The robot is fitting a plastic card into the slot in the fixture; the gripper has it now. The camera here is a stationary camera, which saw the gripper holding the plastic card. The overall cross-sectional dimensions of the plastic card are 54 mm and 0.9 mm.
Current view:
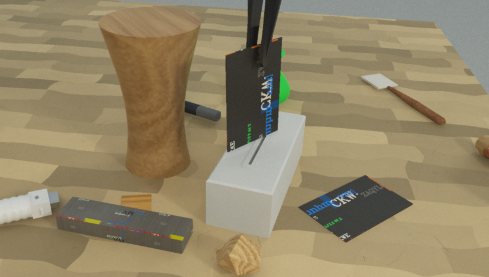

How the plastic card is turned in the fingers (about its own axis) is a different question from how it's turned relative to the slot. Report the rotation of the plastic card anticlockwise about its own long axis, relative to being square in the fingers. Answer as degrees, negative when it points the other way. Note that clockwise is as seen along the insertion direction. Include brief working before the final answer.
Across its tip, its midline runs from (228, 151) to (276, 130)
Square in the fingers, that would run from (241, 157) to (264, 125)
So it's rolled about 29° clockwise
Final answer: -29
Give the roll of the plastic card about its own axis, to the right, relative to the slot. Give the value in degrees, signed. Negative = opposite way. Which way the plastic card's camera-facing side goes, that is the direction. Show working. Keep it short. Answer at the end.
Across its tip, its midline runs from (228, 151) to (276, 130)
Matched to the slot, that would run from (244, 158) to (261, 125)
So it's rolled about 35° to the left
Final answer: -35
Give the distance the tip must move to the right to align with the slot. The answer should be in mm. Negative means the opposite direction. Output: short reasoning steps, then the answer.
Tip at (253, 140), slot at (258, 147)
Gap along the axis ≈ 5.5 mm
Pushed straight in, it lands at (252, 146)
Its miss has a component of 5.7 px to the left
Scale that way ≈ 1.18 px/mm
Offset = 5.7 / 1.18 = 4.8 mm
Final answer: +4.8
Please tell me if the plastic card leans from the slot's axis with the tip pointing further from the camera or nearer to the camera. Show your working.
If it were straight, the plastic card would be seen about 60° from end-on
It's seen about 56° from end-on
Its upper end leans 60 - 56 = 4° nearer to the camera, so its tip points further from the camera
Final answer: further
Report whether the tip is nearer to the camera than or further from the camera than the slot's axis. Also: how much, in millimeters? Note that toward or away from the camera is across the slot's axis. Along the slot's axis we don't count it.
1.3 mm further
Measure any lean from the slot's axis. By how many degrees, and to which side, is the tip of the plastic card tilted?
2° to the right
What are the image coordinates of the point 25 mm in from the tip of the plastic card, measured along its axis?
(253, 115)
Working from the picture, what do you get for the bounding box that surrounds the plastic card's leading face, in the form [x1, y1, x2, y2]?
[228, 130, 276, 152]
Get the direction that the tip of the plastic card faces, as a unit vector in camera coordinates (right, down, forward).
[0.00, 0.83, 0.56]
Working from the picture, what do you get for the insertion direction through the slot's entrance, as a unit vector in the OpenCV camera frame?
[-0.03, 0.87, 0.50]
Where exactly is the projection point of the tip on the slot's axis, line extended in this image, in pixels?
(258, 142)
